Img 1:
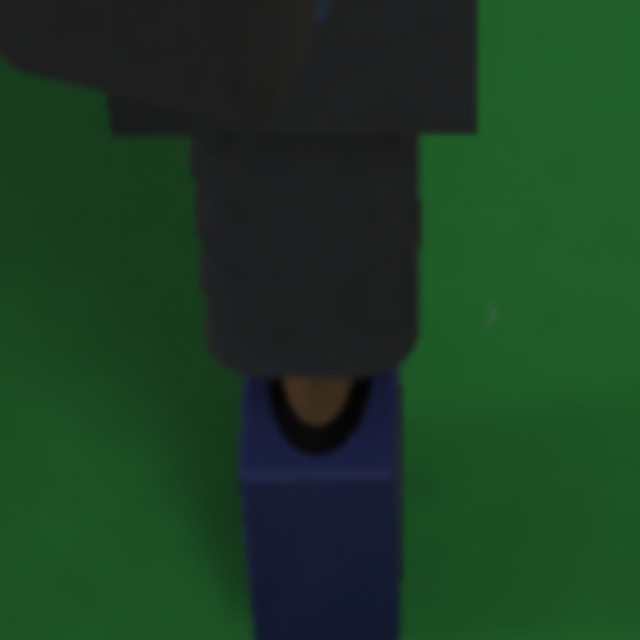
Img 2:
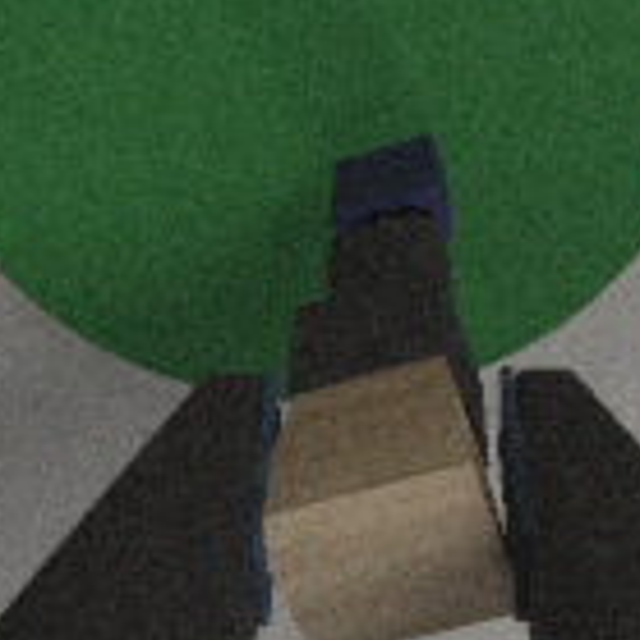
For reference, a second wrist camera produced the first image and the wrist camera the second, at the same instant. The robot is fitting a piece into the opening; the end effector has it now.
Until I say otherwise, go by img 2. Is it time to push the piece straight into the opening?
Yes. It's lined up and straight, so slide it straight in.

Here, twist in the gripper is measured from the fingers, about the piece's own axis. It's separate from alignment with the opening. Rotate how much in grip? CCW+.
-17.9°

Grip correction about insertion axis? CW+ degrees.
+17.9°
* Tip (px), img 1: (319, 352)
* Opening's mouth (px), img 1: (320, 364)
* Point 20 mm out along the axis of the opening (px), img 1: (305, 123)
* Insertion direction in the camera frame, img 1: [0.00, 0.72, 0.69]
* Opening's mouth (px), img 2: (391, 229)
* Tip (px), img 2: (390, 232)
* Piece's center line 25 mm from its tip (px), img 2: (390, 333)
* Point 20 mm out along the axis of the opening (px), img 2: (392, 307)
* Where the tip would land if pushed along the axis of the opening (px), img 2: (390, 229)
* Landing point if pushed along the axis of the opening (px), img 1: (320, 361)
